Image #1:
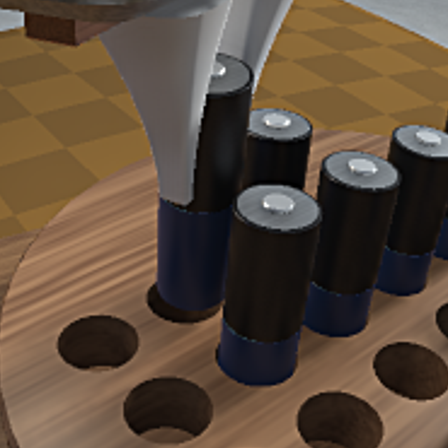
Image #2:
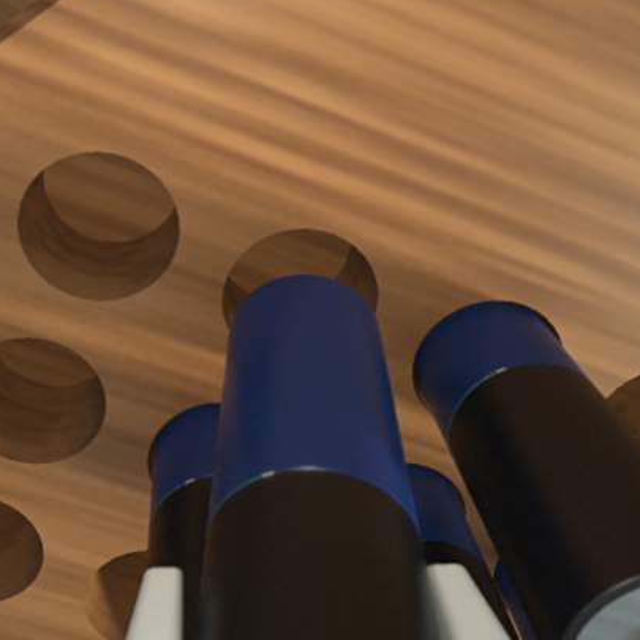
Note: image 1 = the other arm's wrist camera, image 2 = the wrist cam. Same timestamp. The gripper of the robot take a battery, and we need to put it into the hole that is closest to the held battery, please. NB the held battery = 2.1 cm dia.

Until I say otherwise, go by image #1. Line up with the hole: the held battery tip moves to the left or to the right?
Left
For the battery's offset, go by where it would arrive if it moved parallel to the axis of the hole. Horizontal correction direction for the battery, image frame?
left
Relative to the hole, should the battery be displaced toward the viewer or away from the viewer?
Away from the viewer
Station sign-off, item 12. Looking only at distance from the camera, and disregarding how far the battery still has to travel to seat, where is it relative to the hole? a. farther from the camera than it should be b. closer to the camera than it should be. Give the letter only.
b
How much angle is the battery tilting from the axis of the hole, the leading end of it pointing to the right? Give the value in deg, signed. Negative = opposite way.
-0.7
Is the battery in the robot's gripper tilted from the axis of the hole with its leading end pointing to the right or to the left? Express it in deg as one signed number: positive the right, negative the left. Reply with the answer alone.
-0.7
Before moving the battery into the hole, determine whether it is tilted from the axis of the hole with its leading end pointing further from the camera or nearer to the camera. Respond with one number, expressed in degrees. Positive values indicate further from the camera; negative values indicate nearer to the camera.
7.2
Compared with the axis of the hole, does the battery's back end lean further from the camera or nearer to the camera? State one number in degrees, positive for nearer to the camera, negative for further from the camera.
7.2
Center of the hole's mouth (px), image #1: x=184, y=298
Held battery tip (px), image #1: x=192, y=284
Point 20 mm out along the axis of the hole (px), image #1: x=187, y=243
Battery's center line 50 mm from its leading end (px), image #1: x=203, y=143
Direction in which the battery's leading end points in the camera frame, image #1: [-0.03, 0.63, 0.77]
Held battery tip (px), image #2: x=303, y=338
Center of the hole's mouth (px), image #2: x=300, y=300
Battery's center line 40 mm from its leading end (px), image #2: x=313, y=583
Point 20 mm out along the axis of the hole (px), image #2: x=321, y=378
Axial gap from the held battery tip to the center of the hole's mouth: 6.3 mm
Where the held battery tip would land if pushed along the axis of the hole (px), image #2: x=298, y=316
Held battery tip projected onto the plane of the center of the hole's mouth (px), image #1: x=192, y=301
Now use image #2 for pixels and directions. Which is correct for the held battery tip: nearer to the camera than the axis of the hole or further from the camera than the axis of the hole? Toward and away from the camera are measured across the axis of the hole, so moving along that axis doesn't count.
Further
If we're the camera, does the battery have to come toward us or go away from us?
toward us
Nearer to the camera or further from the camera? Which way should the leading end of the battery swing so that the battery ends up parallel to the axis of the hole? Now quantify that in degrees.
Further, 2.1°
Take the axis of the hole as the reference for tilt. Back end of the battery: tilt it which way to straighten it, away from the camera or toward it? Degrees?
Toward the camera, 2.1°
